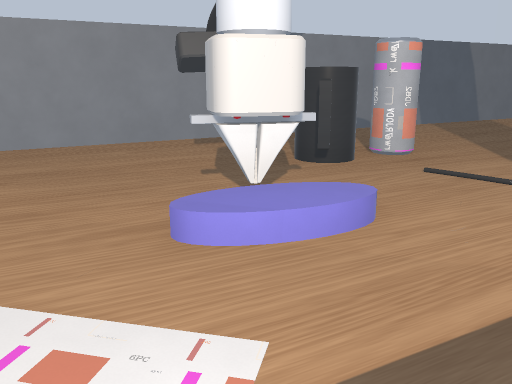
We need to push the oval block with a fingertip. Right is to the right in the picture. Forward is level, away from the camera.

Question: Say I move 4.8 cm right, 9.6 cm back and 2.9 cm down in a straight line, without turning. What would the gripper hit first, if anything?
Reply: The oval block
